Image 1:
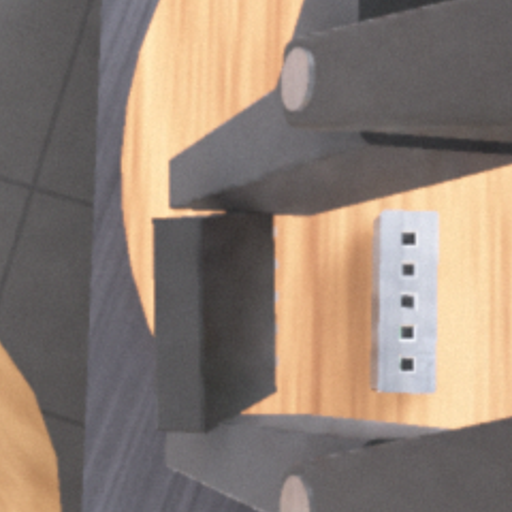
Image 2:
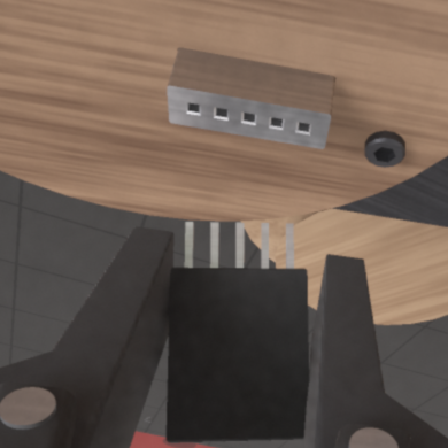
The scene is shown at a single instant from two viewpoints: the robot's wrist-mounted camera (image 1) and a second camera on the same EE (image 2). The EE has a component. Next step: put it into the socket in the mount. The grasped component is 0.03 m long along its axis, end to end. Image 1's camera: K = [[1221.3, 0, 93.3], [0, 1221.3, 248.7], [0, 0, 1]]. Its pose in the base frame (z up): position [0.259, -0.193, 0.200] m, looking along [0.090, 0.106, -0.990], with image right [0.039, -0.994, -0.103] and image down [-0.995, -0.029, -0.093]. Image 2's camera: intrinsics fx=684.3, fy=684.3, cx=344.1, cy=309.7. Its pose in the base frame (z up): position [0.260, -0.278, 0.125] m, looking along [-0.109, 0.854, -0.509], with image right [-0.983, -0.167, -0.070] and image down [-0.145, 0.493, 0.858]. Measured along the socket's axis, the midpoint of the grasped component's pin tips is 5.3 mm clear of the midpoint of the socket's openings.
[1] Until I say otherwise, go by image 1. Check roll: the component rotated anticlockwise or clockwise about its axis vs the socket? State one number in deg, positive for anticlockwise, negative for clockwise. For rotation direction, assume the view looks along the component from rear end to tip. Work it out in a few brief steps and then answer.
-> Across its tip, its midline runs from [272, 226] to [274, 365]
Matched to the socket, that would run from [274, 226] to [273, 365]
So it's rolled about 1° anticlockwise
So: 1
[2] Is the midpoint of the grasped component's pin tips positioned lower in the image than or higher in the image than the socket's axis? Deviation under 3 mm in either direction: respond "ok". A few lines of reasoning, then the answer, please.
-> Tip at [273, 296], socket at [408, 301]
Gap along the axis ≈ 5.3 mm
Pushed straight in, it lands at [271, 298]
Its miss has a component of 3.4 px toward the top of the picture
Scale that way ≈ 8.93 px/mm
Offset = 3.4 / 8.93 = 0.4 mm
So: ok
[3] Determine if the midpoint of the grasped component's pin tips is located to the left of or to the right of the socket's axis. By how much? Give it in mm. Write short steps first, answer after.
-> Tip at [273, 296], socket at [408, 301]
Gap along the axis ≈ 5.3 mm
Pushed straight in, it lands at [271, 298]
Its miss has a component of 136.7 px to the left
Scale that way ≈ 9.07 px/mm
Offset = 136.7 / 9.07 = 15.1 mm
So: 15.1 mm left
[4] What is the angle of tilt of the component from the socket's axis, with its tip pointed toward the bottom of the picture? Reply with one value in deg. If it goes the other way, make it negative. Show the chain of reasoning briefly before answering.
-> Tip at [273, 296]
30 mm back along its center line: [178, 325]
If it were straight, that would be at [288, 276]
The difference has a component of 47.5 px toward the bottom of the picture
At about 11.77 px/mm, that's 47.5 / 11.77 = 4.0 mm
Its rear end leans asin(4.0 / 30) = 8° that way, so its tip points toward the top of the picture
So: -8
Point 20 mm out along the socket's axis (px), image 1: [440, 290]
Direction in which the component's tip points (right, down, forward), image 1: [0.41, -0.05, 0.91]
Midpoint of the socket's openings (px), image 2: [249, 118]
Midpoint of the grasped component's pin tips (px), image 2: [240, 223]
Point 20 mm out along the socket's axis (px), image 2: [223, 246]
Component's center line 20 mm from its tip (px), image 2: [239, 364]
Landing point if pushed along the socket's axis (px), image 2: [245, 194]
